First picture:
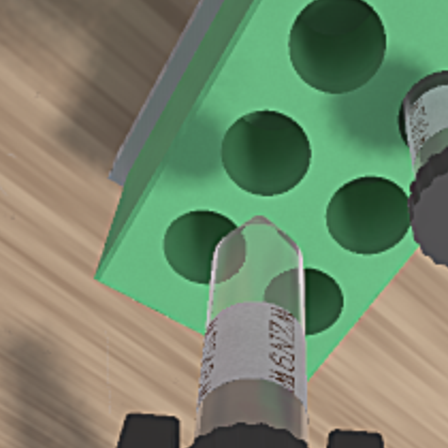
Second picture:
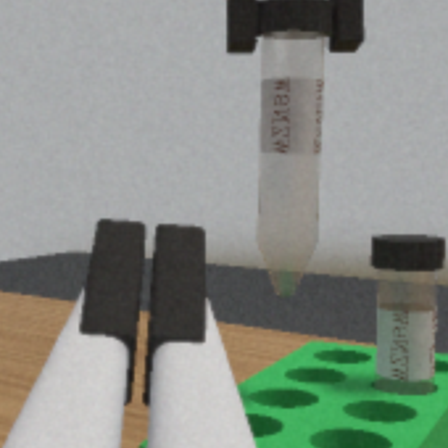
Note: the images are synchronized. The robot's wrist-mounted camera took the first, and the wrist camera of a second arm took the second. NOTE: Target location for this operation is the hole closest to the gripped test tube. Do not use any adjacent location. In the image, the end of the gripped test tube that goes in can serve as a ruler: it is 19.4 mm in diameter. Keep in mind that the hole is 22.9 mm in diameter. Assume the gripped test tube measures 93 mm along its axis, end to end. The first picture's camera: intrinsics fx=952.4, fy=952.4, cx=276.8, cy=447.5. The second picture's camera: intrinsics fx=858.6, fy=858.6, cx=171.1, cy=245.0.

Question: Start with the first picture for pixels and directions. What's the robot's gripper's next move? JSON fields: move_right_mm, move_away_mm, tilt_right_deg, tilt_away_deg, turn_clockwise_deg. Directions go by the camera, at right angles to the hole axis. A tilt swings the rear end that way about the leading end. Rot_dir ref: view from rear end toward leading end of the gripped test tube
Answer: {"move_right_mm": 0.0, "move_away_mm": -1.0, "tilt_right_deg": -1, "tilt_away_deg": 0, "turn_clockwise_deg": 0}
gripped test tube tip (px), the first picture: (259, 224)
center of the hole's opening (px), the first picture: (266, 154)
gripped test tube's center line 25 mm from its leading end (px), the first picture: (257, 284)
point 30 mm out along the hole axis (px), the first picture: (260, 211)
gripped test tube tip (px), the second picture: (285, 295)
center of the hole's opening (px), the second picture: (284, 397)
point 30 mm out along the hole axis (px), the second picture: (284, 308)
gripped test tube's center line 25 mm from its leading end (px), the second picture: (287, 218)
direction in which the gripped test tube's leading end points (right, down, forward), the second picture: [-0.02, 0.99, 0.12]
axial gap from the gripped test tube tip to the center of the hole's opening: 3.4 cm
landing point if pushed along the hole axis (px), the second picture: (284, 398)
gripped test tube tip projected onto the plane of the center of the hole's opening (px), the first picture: (265, 158)
